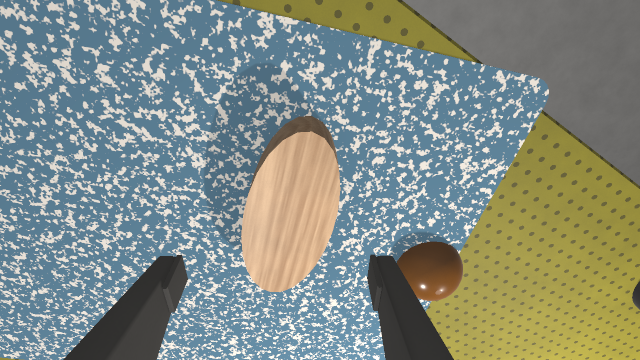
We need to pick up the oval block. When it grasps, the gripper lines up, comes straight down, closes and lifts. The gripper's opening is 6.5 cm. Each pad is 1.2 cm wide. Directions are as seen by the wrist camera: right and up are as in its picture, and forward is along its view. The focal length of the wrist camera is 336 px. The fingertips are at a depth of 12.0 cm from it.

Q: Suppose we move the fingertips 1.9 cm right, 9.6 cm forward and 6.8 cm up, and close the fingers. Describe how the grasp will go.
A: A finger catches its edge, and pushes it aside.
